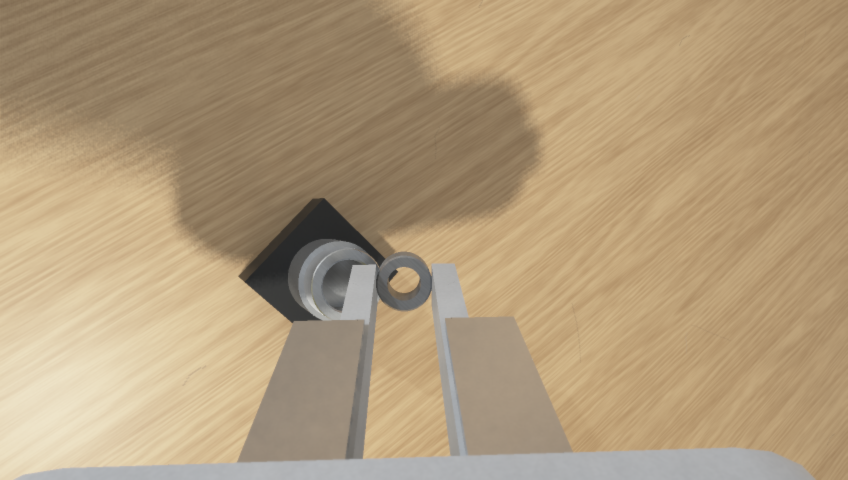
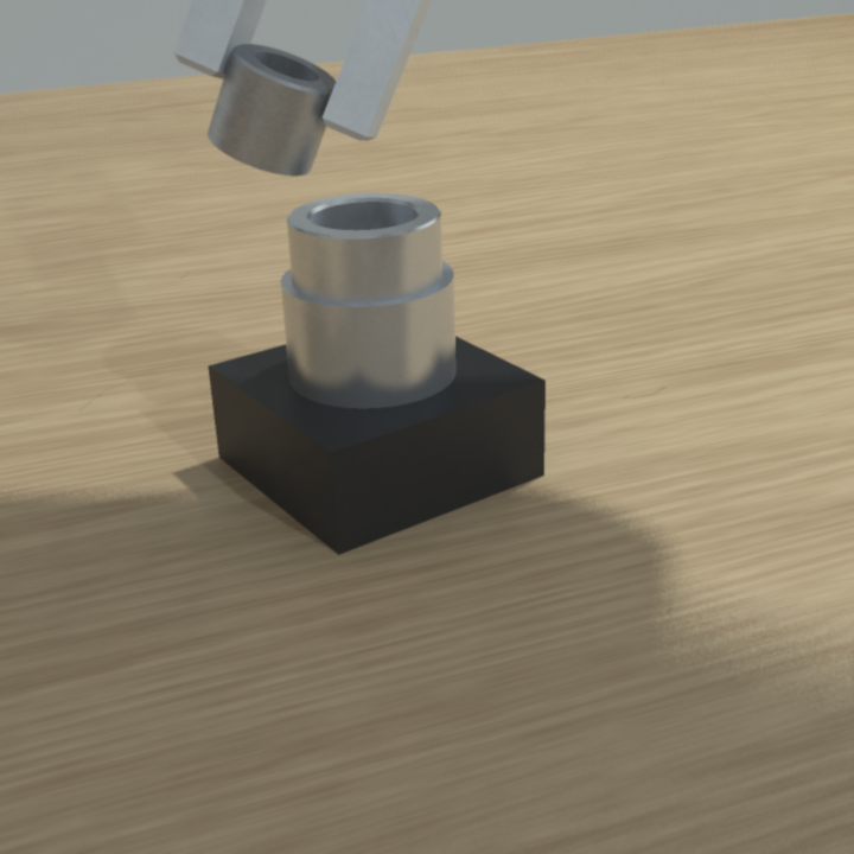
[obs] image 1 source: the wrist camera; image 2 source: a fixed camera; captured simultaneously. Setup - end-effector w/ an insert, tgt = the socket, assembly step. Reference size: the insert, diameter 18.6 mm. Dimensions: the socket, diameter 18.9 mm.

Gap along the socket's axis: 11.7 mm
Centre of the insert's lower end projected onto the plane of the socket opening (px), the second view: [266, 216]
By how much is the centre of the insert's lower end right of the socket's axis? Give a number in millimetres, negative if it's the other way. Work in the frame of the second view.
-17.2
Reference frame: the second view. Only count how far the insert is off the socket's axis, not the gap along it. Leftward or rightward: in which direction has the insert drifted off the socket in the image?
Leftward
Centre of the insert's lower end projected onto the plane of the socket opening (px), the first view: [391, 274]
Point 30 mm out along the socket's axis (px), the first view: [377, 297]
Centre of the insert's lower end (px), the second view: [260, 150]
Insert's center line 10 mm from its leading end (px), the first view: [404, 281]
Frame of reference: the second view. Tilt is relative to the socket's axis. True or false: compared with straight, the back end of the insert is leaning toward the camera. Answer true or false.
true
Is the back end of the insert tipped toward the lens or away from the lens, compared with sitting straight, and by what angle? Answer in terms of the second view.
Toward the lens, 6.1°
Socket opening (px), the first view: [348, 285]
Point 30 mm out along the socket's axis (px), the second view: [354, 36]
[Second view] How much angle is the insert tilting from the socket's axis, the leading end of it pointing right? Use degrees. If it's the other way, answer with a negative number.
-22.3
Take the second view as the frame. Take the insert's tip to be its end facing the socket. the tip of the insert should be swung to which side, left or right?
right
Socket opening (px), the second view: [363, 213]
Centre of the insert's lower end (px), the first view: [404, 277]
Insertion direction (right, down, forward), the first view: [-0.43, -0.05, 0.90]
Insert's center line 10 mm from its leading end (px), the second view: [277, 96]
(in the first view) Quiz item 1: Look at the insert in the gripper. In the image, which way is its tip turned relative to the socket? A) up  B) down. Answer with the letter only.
A
